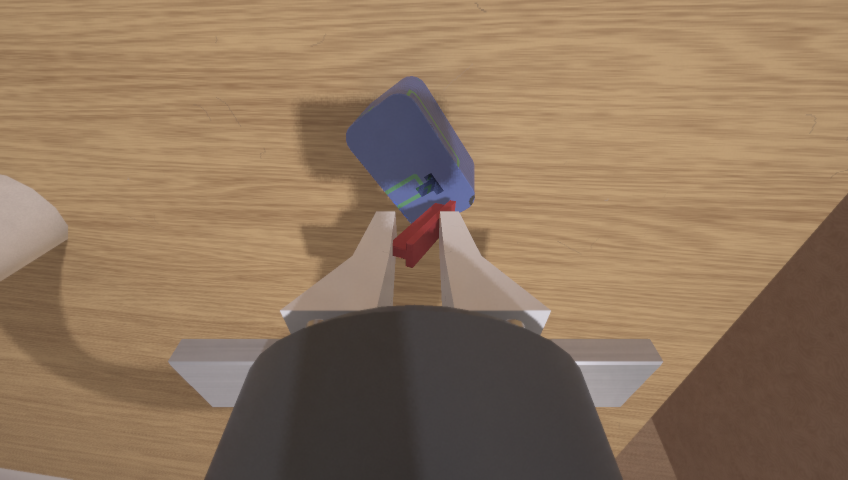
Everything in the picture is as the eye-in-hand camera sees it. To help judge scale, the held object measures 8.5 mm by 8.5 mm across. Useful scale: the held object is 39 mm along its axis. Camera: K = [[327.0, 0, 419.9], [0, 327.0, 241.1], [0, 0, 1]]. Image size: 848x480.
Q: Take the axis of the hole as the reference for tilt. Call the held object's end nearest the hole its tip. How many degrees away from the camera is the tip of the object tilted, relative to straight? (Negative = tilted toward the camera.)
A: 7°

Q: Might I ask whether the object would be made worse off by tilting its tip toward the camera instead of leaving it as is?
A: No

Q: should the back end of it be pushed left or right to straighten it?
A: right

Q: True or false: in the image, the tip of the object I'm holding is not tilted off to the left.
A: True

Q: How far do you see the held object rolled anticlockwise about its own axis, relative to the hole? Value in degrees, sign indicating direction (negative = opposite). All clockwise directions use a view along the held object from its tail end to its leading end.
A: -35

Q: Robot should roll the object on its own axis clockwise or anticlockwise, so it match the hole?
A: anticlockwise

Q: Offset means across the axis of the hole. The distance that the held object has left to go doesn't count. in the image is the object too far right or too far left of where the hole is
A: too far right

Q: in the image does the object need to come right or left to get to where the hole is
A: left

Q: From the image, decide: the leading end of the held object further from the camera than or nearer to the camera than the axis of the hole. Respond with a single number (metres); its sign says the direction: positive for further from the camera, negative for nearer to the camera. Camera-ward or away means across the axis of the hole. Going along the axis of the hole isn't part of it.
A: 0.003

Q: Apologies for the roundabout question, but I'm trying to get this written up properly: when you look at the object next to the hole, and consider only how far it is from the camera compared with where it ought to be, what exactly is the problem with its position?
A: It's too far from the camera
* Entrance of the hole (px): (427, 187)
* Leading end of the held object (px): (445, 208)
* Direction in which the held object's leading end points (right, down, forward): [0.41, -0.42, 0.81]
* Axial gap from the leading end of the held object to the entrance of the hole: 0.009 m
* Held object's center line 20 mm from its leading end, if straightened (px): (441, 238)
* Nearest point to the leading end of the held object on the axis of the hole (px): (425, 198)
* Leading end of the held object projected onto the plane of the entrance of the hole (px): (446, 197)
